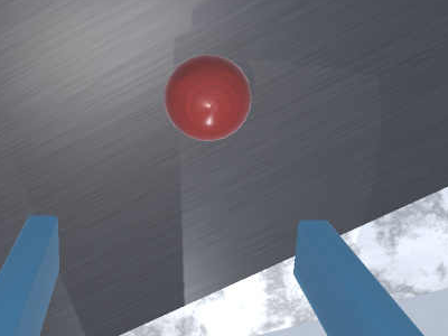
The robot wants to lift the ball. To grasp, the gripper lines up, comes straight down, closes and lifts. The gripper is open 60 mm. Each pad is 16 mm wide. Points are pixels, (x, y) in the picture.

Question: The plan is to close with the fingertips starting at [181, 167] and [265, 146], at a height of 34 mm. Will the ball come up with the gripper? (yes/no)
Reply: no
